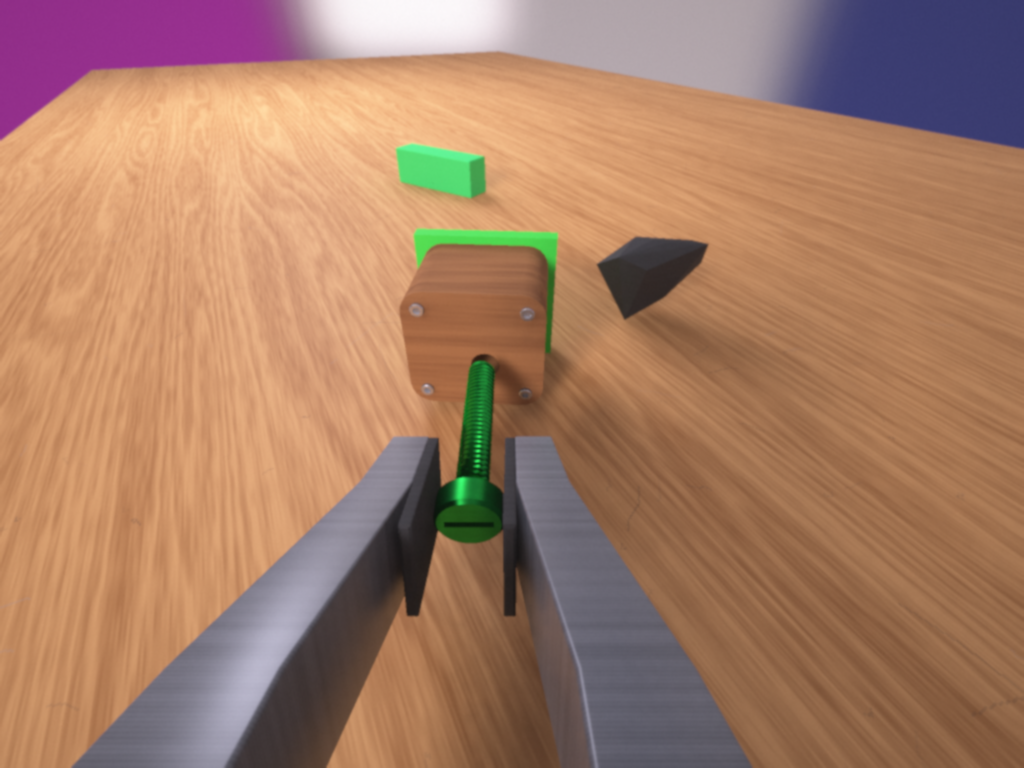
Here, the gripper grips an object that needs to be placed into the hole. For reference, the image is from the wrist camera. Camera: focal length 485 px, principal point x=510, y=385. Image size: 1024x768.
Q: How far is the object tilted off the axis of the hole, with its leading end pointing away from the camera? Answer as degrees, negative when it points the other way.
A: +1

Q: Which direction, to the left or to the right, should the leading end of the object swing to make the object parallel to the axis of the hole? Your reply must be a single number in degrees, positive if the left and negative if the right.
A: -4

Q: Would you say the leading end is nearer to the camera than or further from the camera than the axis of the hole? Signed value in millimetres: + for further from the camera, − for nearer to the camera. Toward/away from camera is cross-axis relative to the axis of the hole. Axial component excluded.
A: -4.2

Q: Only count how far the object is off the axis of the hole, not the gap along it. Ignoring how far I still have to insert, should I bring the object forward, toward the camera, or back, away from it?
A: I should bring it back.
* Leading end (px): x=481, y=371
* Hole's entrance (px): x=485, y=365
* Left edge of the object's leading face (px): x=469, y=368
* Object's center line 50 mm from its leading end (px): x=470, y=511
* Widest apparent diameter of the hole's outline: 28 px
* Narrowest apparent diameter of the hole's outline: 23 px
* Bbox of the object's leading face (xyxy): [468, 360, 494, 381]
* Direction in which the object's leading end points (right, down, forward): [0.00, -0.62, 0.78]
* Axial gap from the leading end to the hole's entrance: 8.5 mm
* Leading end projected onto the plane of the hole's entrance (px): x=485, y=354
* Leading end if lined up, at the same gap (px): x=481, y=382
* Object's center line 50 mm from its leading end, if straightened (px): x=453, y=511
